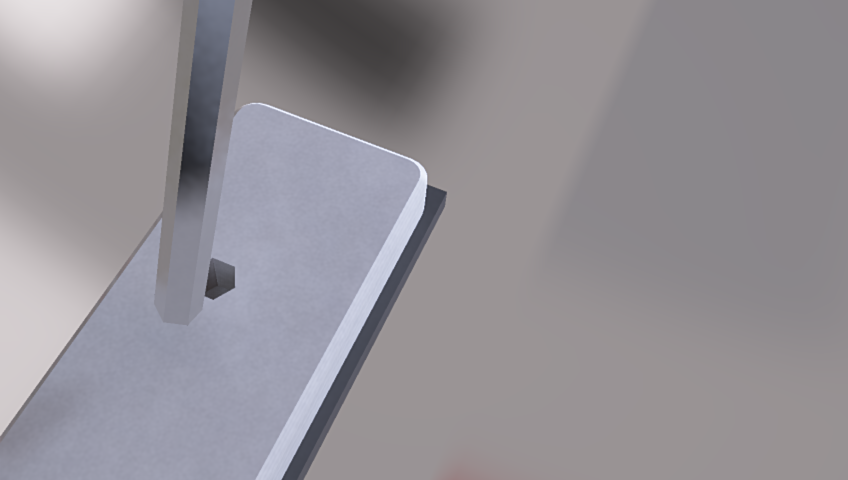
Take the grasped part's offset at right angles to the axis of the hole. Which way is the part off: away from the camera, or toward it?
toward
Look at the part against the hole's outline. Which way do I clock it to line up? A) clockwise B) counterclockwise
A
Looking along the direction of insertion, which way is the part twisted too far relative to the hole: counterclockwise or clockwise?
counterclockwise
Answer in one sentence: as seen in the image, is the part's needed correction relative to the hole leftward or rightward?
Its needed correction is rightward.
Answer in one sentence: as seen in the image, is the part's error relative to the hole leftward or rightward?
Its error is leftward.
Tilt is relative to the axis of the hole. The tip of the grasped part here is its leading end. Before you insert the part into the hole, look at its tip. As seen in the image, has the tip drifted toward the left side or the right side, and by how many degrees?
The left side, 12 degrees
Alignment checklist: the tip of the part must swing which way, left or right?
right
